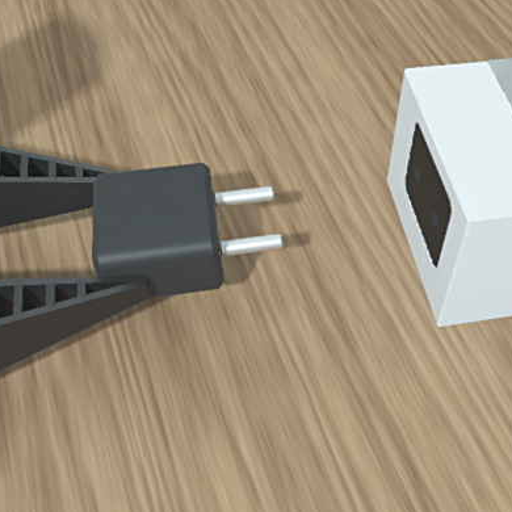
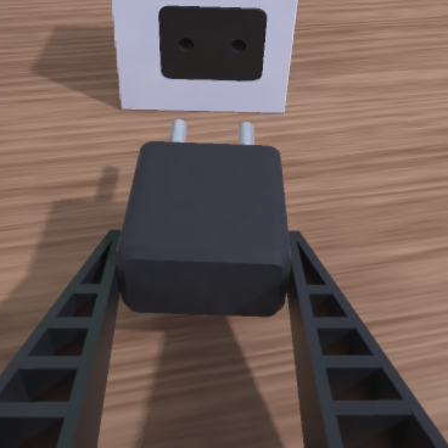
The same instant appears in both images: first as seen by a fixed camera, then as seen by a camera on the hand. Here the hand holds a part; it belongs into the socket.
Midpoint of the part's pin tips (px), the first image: (277, 216)
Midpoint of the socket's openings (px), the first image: (425, 195)
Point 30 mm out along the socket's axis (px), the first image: (330, 206)
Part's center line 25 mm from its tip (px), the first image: (192, 227)
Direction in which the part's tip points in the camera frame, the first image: [0.98, -0.13, 0.13]
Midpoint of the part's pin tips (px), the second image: (212, 125)
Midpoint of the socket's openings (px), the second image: (212, 45)
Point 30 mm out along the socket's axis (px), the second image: (210, 92)
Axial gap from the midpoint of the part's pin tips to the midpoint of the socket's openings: 46.2 mm
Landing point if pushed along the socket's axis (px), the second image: (214, 46)
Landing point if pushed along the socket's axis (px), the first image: (426, 198)
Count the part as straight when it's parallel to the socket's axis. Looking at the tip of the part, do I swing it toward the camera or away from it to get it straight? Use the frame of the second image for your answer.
Away
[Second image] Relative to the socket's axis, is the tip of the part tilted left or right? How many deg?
1.3° right
